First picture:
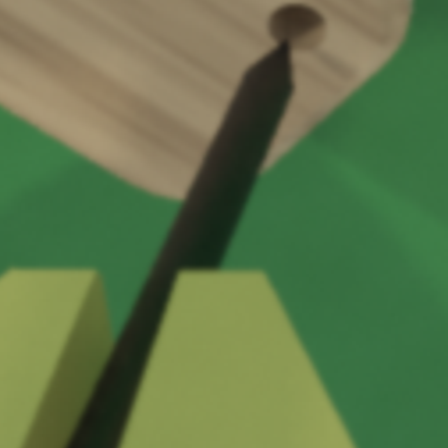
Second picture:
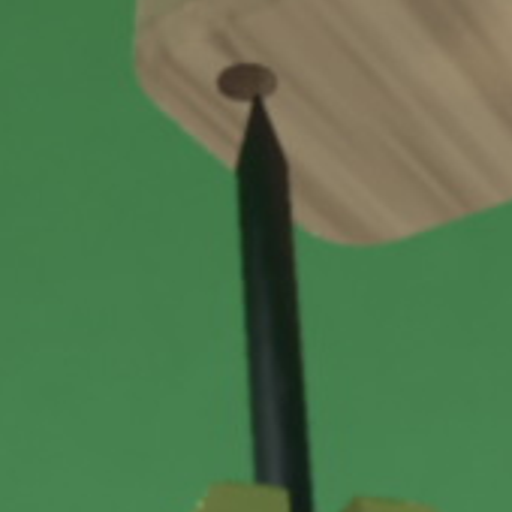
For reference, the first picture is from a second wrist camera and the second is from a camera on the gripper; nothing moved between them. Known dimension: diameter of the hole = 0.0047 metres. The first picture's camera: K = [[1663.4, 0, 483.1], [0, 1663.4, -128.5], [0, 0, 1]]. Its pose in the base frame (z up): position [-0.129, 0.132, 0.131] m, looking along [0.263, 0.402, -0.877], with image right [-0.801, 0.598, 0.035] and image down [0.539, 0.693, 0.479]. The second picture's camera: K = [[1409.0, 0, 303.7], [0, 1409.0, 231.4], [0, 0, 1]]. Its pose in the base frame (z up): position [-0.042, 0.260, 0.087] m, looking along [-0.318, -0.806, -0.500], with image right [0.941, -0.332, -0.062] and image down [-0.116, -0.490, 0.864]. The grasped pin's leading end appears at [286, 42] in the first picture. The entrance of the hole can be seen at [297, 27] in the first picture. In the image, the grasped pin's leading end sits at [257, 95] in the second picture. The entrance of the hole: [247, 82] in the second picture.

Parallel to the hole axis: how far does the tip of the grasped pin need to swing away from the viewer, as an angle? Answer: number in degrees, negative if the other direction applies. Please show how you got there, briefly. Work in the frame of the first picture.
If it were straight, the grasped pin would be seen about 40° from end-on
It's seen about 34° from end-on
Its back end leans 40 - 34 = 6° toward the viewer, so its tip points away from the viewer
Answer: -6
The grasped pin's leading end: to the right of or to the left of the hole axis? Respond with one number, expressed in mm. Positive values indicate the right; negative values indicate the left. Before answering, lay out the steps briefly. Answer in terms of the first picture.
Tip at [286, 42], hole at [297, 27]
Gap along the axis ≈ 1.4 mm
Pushed straight in, it lands at [289, 31]
Its miss has a component of 7.4 px to the left
Scale that way ≈ 13.21 px/mm
Offset = 7.4 / 13.21 = 0.6 mm
Answer: -0.6
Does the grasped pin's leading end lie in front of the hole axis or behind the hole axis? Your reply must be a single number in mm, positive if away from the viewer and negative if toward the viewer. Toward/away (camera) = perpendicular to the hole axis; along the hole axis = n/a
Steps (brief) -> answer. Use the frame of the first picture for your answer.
The first picture: tip at [286, 42], hole at [297, 27]
The second picture: tip at [257, 95], hole at [247, 82]
Let g be the gap along the axis, d the offset away from the first picture's camera, and s the offset to the right in the first picture
s ≈ -0.6 mm
In the first picture it looks 1.3 mm out along the axis: 0.64 g + 0.77 d = 1.3
In the second picture it looks 1.0 mm out along the axis: 0.77 g - 0.56 d - 0.31 s = 1.0
Solving: g = 1.4 mm, d = 0.5 mm
Answer: 0.5
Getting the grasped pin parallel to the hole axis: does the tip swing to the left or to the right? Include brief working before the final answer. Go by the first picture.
Tip at [286, 42]
30 mm back along its center line: [170, 303]
If it were straight, that would be at [218, 359]
The difference has a component of 58.5 px to the left
At about 16.84 px/mm, that's 58.5 / 16.84 = 3.5 mm
Its back end leans asin(3.5 / 30) = 7° that way, so its tip points to the right
Answer: Left
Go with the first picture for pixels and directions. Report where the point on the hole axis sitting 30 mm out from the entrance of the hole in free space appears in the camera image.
[232, 337]
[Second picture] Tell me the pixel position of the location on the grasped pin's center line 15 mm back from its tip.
[269, 283]
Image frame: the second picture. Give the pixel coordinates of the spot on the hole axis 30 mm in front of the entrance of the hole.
[251, 452]
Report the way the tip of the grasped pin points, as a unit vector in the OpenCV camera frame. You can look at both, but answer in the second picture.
[-0.07, -0.91, 0.41]
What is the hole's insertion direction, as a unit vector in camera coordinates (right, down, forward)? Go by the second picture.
[-0.03, -0.83, 0.55]
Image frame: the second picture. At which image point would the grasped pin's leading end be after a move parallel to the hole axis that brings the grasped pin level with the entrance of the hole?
[256, 81]
